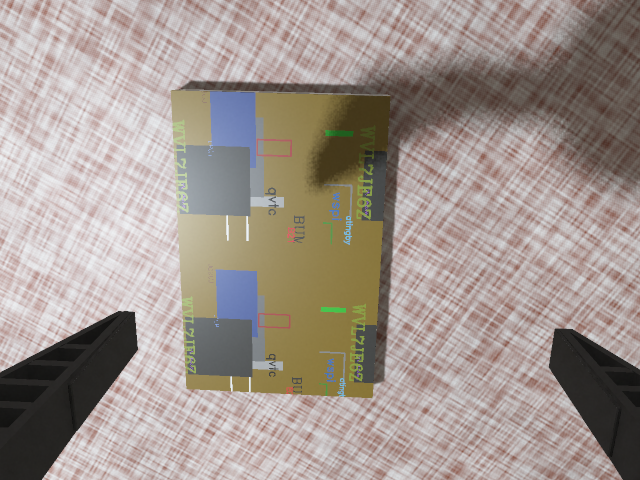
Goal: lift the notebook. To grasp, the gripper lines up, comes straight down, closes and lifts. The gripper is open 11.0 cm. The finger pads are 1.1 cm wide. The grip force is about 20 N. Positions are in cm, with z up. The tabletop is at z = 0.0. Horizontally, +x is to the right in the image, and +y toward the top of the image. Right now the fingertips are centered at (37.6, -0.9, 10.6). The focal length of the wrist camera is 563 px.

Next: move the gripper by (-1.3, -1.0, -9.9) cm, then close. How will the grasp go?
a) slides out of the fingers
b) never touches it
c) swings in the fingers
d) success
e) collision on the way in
e

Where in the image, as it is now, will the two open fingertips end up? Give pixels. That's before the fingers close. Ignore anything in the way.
(191, 249) and (441, 258)

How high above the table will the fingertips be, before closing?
0.7 cm

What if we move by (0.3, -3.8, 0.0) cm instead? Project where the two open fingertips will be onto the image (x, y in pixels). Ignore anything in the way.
(158, 450) and (544, 469)

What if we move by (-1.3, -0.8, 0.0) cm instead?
(91, 355) and (497, 372)
